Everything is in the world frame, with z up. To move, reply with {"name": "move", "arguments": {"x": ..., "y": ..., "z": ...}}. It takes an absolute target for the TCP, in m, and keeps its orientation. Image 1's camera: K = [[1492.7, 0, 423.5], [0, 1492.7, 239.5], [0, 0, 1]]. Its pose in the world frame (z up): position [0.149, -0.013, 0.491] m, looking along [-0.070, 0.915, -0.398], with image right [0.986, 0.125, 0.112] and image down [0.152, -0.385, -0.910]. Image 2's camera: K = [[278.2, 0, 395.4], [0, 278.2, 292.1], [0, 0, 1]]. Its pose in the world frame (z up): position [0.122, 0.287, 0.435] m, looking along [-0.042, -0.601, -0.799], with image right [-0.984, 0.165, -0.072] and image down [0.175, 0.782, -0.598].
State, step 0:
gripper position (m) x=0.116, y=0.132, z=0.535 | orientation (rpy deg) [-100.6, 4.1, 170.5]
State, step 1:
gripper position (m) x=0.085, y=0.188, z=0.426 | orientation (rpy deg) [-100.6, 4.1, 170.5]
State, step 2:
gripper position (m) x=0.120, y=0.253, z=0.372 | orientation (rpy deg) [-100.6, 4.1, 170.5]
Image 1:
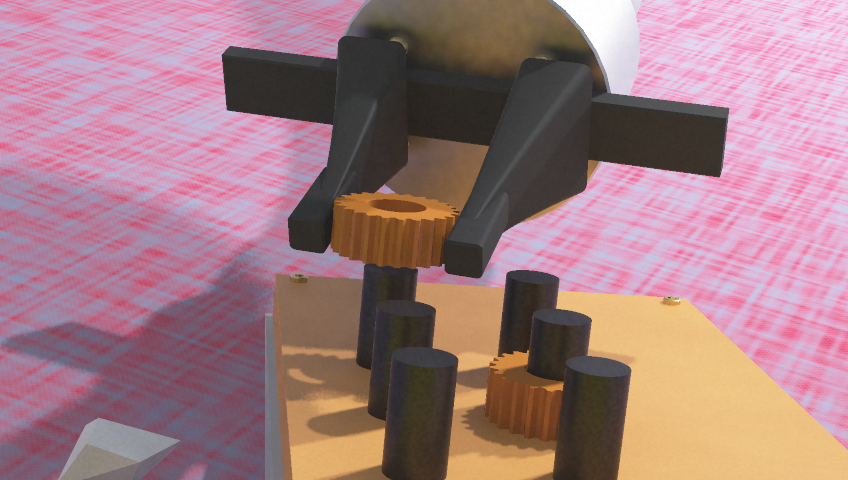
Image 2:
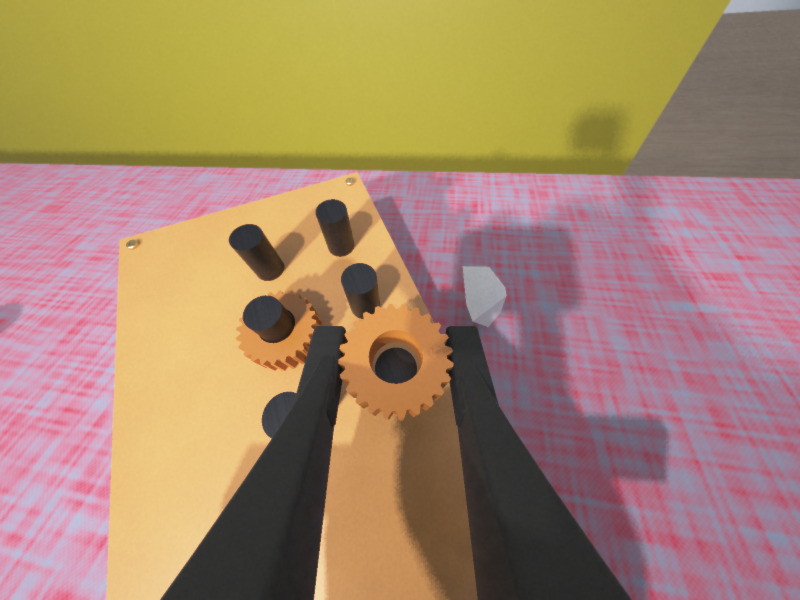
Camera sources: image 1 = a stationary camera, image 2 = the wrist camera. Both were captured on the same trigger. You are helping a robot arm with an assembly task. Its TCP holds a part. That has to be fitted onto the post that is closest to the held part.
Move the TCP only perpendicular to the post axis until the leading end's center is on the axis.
{"name": "move", "arguments": {"x": 0.120, "y": 0.253, "z": 0.372}}
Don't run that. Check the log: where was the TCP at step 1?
x=0.085, y=0.188, z=0.426
